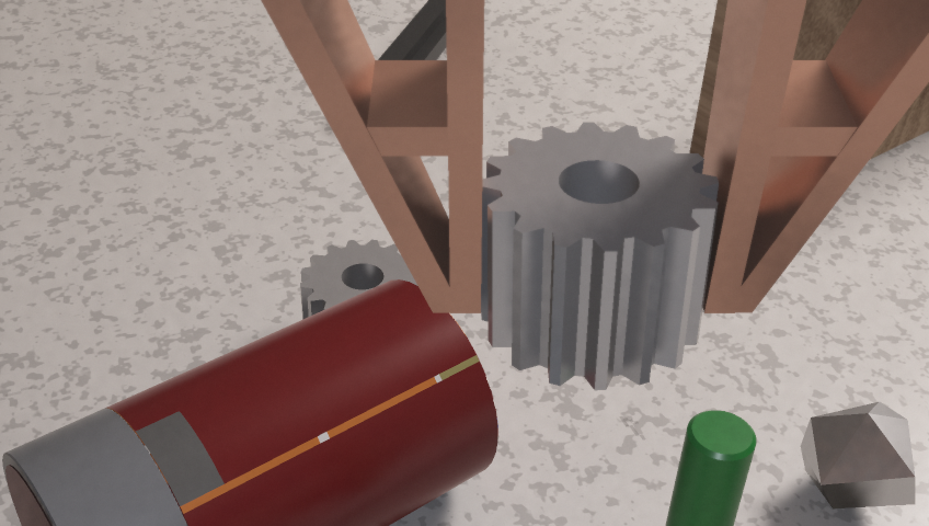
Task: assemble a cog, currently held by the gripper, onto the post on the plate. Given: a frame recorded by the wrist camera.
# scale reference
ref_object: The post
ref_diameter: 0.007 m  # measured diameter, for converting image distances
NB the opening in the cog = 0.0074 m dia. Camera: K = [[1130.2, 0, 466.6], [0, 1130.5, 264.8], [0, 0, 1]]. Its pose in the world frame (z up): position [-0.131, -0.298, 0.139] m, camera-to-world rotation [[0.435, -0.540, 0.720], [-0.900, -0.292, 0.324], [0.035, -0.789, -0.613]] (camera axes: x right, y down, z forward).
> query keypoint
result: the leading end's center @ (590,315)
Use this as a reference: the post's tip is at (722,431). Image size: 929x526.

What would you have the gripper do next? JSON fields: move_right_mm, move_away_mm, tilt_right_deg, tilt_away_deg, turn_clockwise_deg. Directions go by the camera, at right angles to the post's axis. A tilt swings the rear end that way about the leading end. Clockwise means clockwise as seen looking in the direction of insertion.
{"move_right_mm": 15.0, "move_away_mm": -2.6, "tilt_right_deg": 3, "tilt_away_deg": 0, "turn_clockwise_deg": 0}
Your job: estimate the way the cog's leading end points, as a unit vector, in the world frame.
[0.01, -0.05, -1.00]
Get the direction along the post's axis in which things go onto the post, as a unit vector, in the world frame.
[0.00, 0.00, -1.00]
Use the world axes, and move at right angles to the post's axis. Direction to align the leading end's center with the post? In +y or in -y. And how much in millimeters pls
-y, 15.2 mm
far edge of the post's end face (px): (724,411)
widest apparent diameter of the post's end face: 62 px
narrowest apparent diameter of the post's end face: 42 px
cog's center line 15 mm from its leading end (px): (598,189)
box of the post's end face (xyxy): [692, 410, 752, 454]
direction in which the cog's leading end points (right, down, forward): [0.01, 0.80, 0.60]
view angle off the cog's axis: 51 degrees
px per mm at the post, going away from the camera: 7.0
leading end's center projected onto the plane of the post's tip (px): (580,384)
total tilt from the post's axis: 3 degrees
